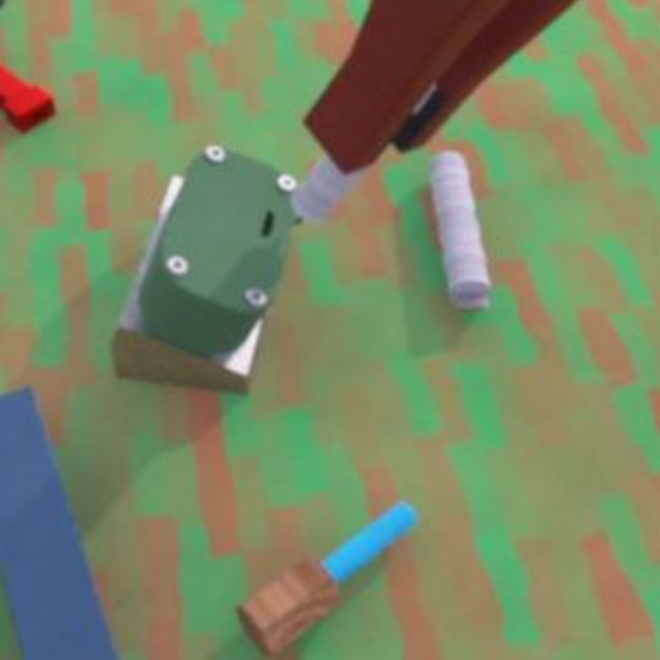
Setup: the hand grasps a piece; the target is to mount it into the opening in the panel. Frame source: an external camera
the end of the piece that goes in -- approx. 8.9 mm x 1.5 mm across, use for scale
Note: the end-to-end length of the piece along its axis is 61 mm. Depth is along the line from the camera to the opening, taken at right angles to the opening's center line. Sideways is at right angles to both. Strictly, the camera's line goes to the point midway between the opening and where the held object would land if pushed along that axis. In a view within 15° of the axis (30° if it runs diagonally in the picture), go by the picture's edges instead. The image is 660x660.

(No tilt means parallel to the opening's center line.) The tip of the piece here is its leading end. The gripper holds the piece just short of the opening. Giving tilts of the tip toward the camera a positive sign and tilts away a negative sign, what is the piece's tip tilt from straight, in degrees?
+4°
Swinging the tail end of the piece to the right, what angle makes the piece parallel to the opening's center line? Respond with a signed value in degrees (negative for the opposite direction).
-6
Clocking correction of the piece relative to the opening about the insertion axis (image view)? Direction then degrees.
CCW 11 deg
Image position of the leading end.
(299, 217)
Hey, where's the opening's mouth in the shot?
(268, 224)
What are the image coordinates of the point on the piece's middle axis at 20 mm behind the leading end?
(336, 173)
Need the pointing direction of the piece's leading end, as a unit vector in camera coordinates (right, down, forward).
[-0.50, 0.65, 0.58]
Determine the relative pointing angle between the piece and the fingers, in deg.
0°
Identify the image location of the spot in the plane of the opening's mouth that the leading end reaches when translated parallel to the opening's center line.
(291, 231)
